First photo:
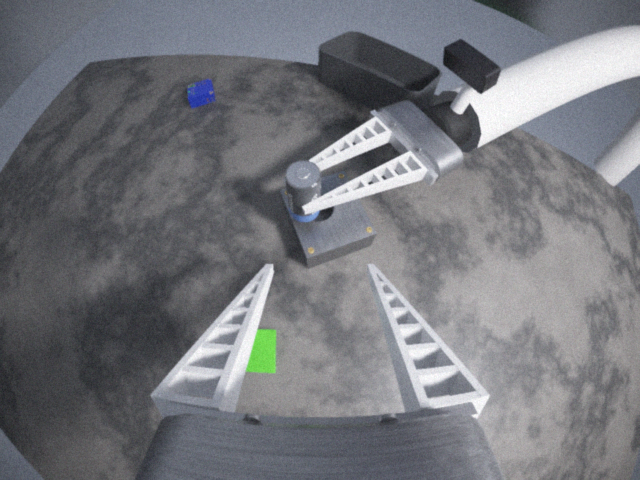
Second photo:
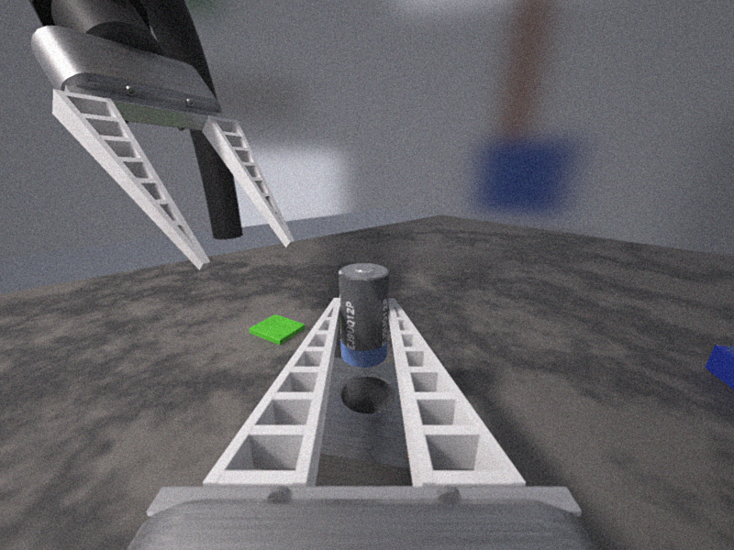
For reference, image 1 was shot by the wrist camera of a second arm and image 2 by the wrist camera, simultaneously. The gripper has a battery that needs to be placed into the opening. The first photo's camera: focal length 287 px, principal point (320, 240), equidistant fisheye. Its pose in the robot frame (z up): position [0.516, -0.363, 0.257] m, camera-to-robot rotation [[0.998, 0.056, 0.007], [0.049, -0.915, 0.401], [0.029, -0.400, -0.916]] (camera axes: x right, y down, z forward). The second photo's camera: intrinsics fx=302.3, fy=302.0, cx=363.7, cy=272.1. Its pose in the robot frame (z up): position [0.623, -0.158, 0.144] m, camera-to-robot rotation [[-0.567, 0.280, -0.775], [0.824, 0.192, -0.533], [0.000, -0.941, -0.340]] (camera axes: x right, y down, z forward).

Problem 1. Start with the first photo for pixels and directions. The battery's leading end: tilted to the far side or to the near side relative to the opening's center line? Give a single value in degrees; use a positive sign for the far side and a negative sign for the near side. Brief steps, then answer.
Leading end at (304, 208)
50 mm back along its center line: (303, 173)
If it were straight, that would be at (303, 173)
The difference has a component of 0.0 px to the near side
At about 1.13 px/mm, that's 0.0 / 1.13 = 0.0 mm
Its upper end leans asin(0.0 / 50) = 0° that way
Answer: 0

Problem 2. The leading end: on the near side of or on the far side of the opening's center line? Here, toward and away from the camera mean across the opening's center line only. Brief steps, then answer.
The first photo: leading end at (304, 208), opening at (318, 207)
The second photo: leading end at (364, 353), opening at (367, 392)
Let g be the gap along the axis, d the offset away from the first photo's camera, and s the offset to the right in the first photo
s ≈ -12.4 mm
In the first photo it looks -1.9 mm out along the axis: 0.5 g + 0.86 d + 0.04 s = -1.9
In the second photo it looks 20.5 mm out along the axis: 0.75 g - 0.34 d - 0.57 s = 20.5
Solving: g = 13.6 mm, d = -9.5 mm
Answer: near side
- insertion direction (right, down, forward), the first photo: [-0.03, 0.40, 0.92]
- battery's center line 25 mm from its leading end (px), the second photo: (364, 314)
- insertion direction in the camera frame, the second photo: [0.00, 0.94, 0.34]
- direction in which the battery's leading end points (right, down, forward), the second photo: [0.00, 0.94, 0.34]
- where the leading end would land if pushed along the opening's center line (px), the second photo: (364, 373)
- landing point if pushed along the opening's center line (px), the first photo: (304, 216)

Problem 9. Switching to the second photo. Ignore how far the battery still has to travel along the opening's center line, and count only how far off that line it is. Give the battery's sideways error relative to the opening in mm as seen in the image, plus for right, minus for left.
-1.8 mm
